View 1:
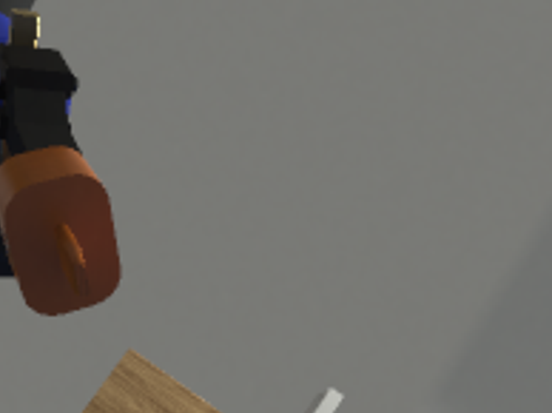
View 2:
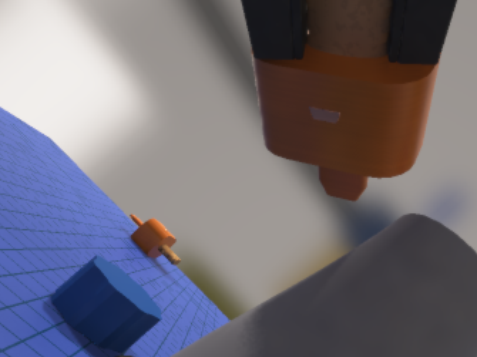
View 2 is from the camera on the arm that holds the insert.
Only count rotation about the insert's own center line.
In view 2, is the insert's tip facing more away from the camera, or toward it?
away
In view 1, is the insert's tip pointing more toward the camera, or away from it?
toward
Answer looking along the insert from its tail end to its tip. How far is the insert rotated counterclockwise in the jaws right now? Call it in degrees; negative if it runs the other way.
-18.0
